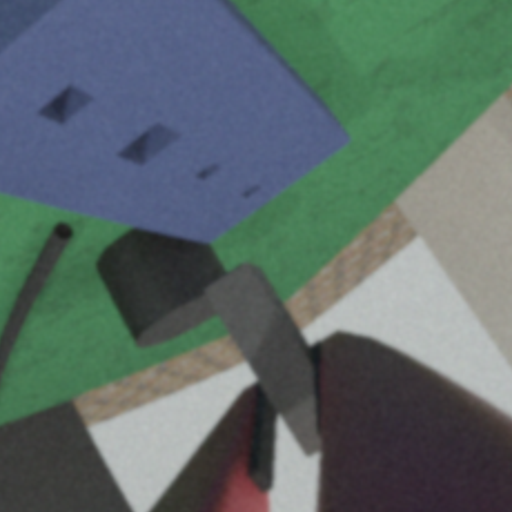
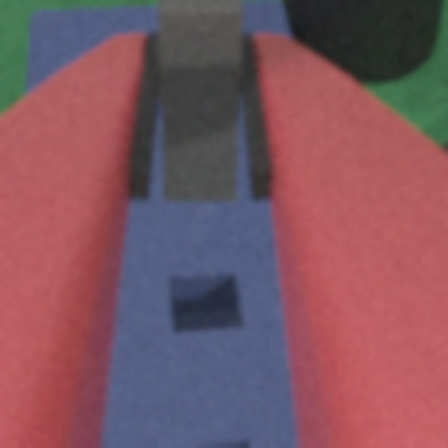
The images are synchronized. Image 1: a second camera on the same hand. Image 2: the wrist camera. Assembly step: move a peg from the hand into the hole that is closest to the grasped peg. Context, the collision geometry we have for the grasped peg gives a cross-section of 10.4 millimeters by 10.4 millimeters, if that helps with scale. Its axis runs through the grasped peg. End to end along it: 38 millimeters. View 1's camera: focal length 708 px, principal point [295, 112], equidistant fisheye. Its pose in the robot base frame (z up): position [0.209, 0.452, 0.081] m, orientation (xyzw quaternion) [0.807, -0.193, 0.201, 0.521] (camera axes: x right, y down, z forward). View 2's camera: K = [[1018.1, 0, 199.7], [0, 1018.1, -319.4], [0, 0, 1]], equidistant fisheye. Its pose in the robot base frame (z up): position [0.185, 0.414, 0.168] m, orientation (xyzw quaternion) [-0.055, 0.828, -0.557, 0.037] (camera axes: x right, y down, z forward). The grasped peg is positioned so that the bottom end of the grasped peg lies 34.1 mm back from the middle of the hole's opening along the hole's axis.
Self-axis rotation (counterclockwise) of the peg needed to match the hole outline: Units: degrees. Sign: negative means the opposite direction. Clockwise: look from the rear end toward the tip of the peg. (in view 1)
5
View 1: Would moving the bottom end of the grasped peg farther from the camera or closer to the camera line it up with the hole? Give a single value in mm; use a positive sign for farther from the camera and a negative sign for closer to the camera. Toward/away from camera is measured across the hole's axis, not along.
-1
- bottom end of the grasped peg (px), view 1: [231, 276]
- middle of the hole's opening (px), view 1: [149, 144]
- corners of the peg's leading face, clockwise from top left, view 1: [204, 287], [244, 261], [257, 266], [220, 291]
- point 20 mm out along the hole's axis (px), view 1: [193, 221]
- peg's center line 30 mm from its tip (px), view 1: [311, 404]
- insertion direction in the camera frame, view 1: [-0.53, -0.76, 0.38]
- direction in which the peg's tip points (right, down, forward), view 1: [-0.53, -0.76, 0.38]
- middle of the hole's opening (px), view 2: [205, 302]
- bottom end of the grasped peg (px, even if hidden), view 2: [200, 177]
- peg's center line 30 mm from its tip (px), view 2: [200, 31]
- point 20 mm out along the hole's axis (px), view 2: [205, 236]
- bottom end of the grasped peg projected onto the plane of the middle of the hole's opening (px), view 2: [200, 299]
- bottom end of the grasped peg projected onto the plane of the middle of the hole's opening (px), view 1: [154, 143]
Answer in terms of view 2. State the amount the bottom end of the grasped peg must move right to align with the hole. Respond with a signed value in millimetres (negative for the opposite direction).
1
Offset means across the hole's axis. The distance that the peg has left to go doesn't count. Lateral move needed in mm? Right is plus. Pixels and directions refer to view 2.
1 mm
